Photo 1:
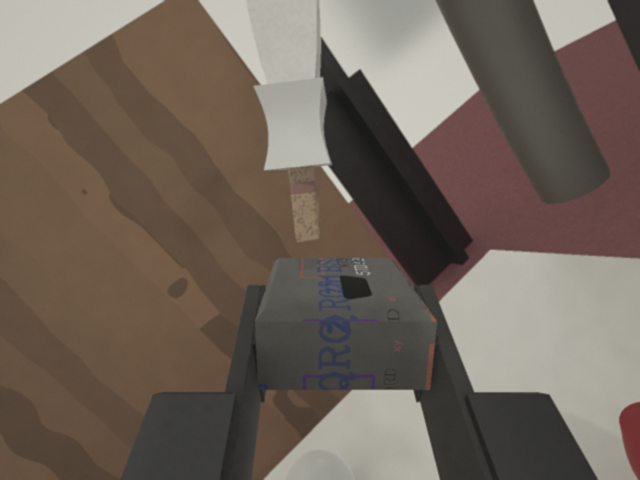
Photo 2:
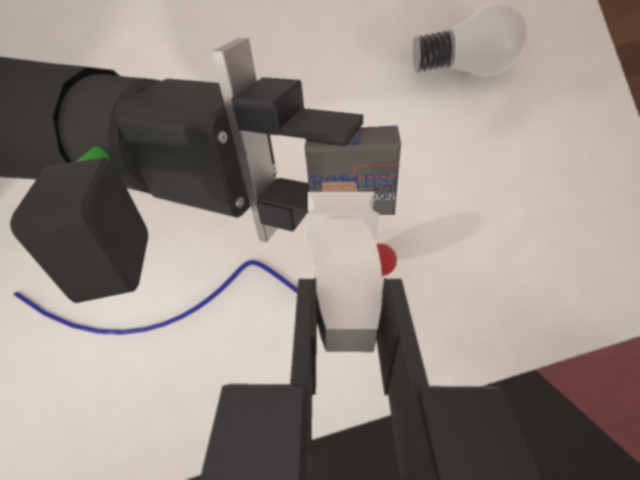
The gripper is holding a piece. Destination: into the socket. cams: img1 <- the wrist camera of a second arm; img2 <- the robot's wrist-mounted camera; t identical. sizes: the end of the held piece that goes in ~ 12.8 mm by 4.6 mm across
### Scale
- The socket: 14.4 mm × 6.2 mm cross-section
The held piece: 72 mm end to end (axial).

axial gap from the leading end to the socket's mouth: 11.6 mm

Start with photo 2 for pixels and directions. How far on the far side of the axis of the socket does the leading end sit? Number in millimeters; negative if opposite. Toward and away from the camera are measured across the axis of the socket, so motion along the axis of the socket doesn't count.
-10.1

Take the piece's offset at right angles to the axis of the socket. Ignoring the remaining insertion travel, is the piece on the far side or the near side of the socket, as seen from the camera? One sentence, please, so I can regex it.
It is on the near side.
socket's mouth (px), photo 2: [340, 192]
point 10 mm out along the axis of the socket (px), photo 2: [340, 206]
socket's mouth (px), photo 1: [355, 286]
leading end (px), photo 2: [339, 187]
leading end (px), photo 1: [309, 235]
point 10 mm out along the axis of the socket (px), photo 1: [356, 243]
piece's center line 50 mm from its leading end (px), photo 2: [345, 274]
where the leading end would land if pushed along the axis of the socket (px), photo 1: [309, 286]
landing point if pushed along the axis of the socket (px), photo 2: [339, 171]
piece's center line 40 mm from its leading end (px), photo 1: [288, 30]

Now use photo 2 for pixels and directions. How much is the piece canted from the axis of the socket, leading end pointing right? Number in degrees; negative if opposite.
-3

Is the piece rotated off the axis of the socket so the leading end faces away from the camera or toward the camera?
away

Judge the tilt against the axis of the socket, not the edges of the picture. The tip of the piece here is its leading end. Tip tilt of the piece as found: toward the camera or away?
As found, the tip is tilted 6° away from the camera.
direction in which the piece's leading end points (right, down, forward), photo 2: [0.02, -0.61, 0.79]

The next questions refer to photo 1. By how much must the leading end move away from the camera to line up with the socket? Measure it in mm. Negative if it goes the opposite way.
0.7

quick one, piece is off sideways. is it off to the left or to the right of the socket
to the left

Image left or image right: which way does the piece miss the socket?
Image left
